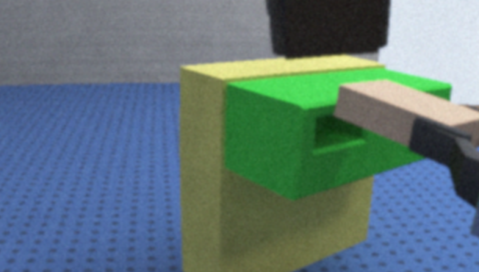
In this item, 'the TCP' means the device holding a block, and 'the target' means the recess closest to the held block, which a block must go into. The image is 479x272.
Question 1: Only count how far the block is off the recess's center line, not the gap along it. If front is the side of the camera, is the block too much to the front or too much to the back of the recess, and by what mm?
Too much to the front, 4.1 mm.
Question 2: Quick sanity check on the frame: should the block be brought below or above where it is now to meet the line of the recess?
Below
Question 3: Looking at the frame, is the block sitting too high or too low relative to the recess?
Too high
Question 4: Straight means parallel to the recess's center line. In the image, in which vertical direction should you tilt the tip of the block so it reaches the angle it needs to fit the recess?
Down
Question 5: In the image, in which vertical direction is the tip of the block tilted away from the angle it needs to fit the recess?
Up
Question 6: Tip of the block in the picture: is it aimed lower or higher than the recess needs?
higher
